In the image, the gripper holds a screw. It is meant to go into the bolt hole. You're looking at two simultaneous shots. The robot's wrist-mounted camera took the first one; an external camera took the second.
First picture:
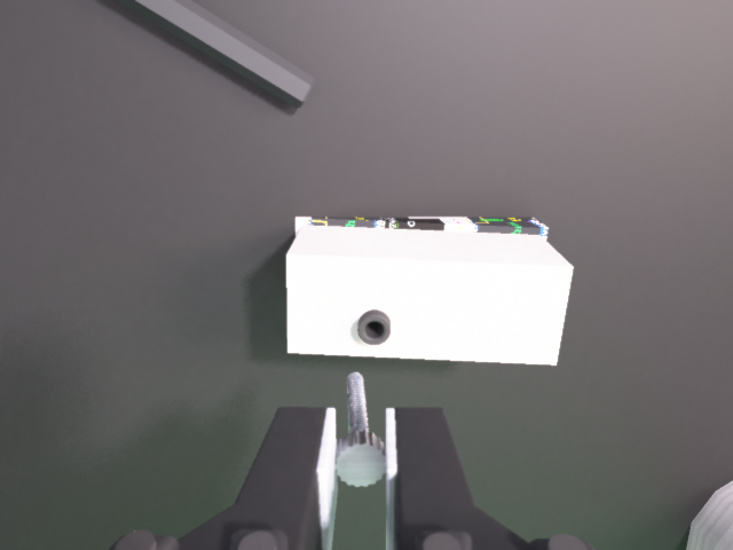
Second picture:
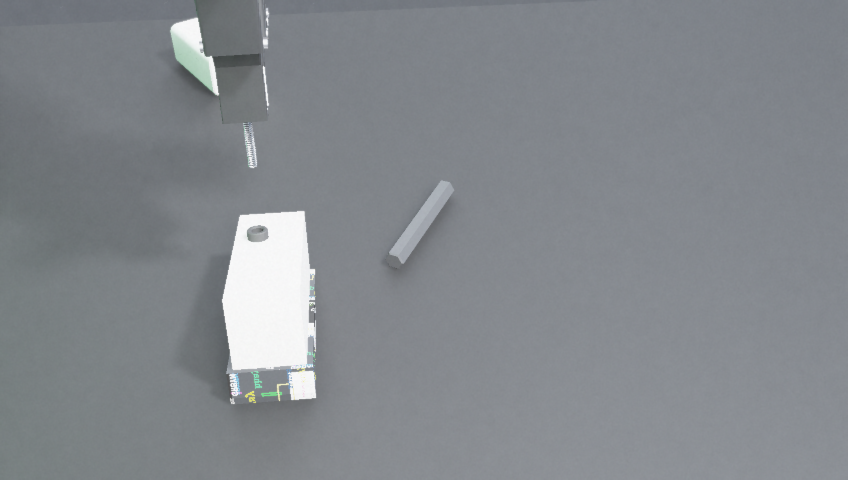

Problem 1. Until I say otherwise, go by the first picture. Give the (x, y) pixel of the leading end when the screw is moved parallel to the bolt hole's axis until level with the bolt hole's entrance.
(359, 326)
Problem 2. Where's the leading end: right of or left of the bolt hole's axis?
Left
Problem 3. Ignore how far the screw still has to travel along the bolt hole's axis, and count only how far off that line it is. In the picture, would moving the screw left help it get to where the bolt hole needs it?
No
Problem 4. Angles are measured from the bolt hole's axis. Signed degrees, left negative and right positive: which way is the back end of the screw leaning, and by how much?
+5°
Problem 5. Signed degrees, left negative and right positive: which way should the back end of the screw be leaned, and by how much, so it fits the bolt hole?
-5°
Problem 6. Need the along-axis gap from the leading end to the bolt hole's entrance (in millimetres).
29.5 mm
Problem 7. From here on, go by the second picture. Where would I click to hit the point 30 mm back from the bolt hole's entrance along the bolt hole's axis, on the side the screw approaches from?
(249, 168)
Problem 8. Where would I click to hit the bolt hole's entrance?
(257, 229)
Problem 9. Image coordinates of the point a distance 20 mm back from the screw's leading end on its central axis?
(247, 125)
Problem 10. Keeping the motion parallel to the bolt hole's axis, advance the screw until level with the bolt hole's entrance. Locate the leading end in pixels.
(260, 225)
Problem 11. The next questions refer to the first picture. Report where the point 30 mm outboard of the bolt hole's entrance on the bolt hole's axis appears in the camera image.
(372, 385)
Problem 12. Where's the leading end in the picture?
(355, 379)
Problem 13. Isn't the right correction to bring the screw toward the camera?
No
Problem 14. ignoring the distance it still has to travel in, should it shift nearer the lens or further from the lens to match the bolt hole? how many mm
further from the lens, 1.0 mm
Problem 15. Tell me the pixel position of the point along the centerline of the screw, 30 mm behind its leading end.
(361, 462)
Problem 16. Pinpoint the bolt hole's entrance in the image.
(374, 330)
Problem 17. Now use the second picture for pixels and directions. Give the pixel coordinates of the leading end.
(252, 166)
